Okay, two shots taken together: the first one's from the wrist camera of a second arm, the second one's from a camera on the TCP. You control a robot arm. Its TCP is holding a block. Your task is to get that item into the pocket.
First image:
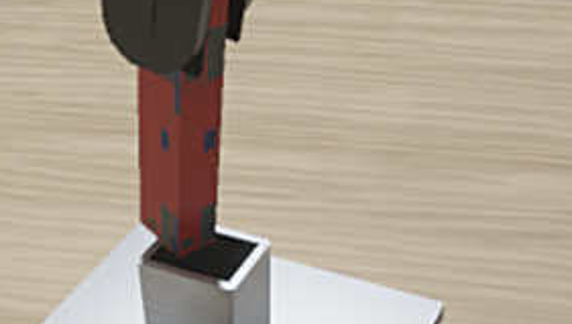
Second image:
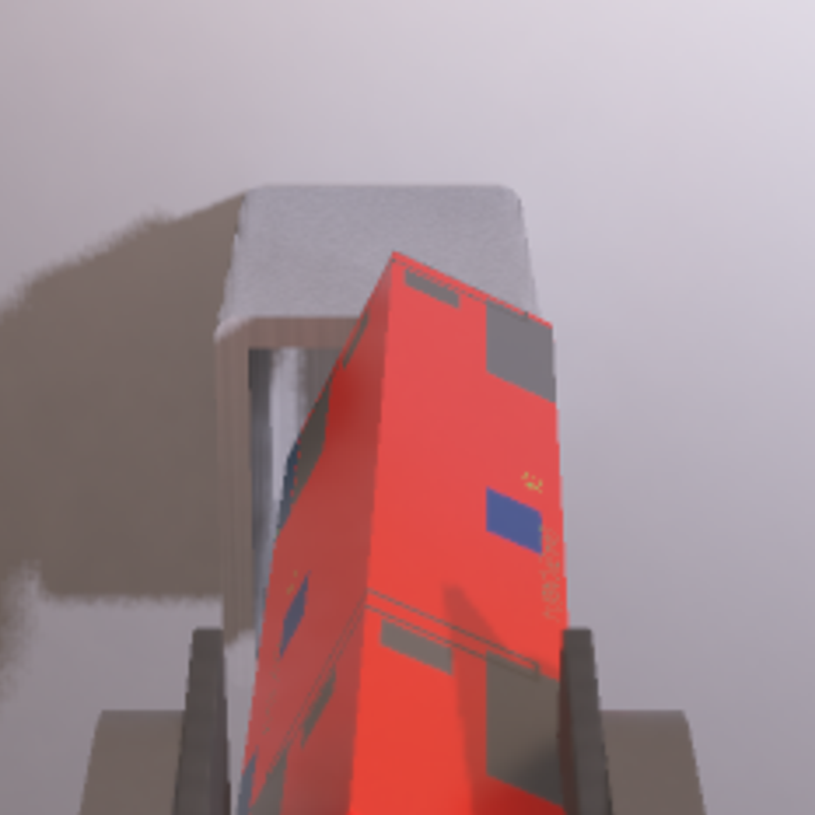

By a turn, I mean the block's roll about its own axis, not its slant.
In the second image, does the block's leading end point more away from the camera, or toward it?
Away
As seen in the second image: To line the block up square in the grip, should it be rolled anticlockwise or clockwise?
Anticlockwise
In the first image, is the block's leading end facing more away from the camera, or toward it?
Away
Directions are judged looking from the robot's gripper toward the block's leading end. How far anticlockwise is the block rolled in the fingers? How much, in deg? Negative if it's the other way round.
-26
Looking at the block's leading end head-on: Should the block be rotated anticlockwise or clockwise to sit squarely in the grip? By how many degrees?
Clockwise, 26 deg
